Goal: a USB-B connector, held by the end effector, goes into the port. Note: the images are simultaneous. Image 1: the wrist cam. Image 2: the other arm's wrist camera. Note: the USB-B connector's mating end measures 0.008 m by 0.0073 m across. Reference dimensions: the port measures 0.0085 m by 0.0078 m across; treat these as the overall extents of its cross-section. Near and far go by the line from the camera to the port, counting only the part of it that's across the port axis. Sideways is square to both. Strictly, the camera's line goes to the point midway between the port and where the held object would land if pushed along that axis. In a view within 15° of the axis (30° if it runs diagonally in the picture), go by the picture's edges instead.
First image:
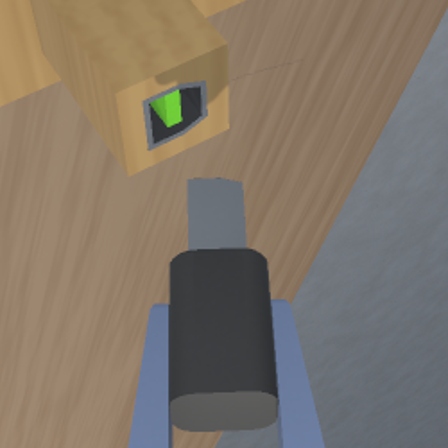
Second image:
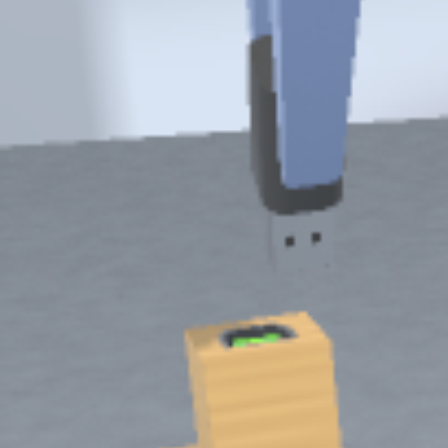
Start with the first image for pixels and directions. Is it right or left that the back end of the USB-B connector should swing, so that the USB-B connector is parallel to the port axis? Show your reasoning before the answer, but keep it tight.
Leading end at x=215, y=195
30 mm back along its center line: x=223, y=402
If it were straight, that would be at x=347, y=369
The difference has a component of 116.3 px left
At about 8.57 px/mm, that's 116.3 / 8.57 = 13.6 mm
Its back end leans asin(13.6 / 30) = 27° that way, so its leading end points right
Answer: Right
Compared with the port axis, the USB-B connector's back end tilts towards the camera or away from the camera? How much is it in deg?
12 deg towards
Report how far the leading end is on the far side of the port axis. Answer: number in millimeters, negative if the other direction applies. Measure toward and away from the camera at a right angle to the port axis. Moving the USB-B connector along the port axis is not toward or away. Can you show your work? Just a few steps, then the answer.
The first image: leading end at x=215, y=195, port at x=176, y=112
The second image: leading end at x=297, y=253, port at x=255, y=334
Let g be the gap along the axis, d the offset away from the first image's camera, and s the offset to the right in the first image
s ≈ -2.6 mm
In the first image it looks 12.0 mm out along the axis: 0.8 g + 0.59 d + 0.01 s = 12.0
In the second image it looks 6.7 mm across the axis (right is positive): 0.87 d - 0.49 s = 6.7
Solving: g = 10.4 mm, d = 6.2 mm
Answer: 6.2
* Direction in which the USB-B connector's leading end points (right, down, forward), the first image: [-0.03, -0.80, 0.60]
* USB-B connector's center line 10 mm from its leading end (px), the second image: x=296, y=196
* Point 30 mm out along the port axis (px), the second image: x=231, y=112
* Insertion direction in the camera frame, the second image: [0.09, 0.94, 0.33]
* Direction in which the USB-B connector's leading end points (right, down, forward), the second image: [-0.03, 0.67, 0.75]
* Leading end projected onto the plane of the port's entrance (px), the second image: x=304, y=328
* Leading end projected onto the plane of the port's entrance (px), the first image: x=177, y=144
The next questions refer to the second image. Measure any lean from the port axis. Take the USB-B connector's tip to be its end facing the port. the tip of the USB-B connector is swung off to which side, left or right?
left
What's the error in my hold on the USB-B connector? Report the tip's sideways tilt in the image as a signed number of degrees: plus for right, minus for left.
-4°
